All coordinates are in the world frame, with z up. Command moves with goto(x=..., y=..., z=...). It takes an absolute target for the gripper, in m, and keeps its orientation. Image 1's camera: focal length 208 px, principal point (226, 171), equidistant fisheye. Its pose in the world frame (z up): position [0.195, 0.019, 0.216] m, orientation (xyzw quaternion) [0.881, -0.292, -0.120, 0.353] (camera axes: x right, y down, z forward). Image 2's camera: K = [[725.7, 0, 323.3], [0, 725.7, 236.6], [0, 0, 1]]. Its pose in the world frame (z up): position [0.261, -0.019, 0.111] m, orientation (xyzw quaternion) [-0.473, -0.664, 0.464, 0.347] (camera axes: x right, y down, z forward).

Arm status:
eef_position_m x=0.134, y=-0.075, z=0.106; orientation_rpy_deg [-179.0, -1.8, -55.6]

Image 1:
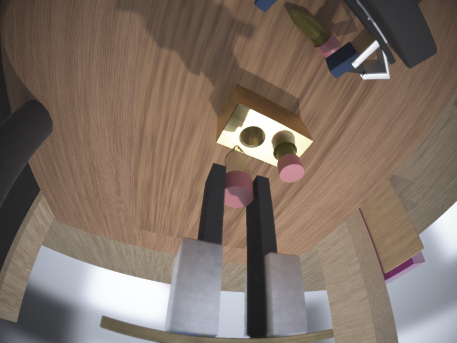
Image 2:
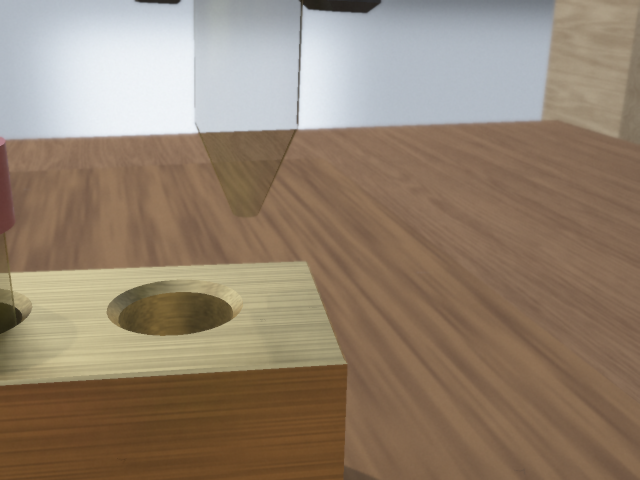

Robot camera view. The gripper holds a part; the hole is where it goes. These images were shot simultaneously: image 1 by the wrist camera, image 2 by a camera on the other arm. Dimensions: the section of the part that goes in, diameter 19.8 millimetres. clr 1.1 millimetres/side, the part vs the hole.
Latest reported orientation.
[-179.0, -1.8, -55.6]
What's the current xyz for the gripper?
x=0.134, y=-0.075, z=0.106
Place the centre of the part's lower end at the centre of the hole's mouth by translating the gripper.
goto(x=0.146, y=-0.084, z=0.090)
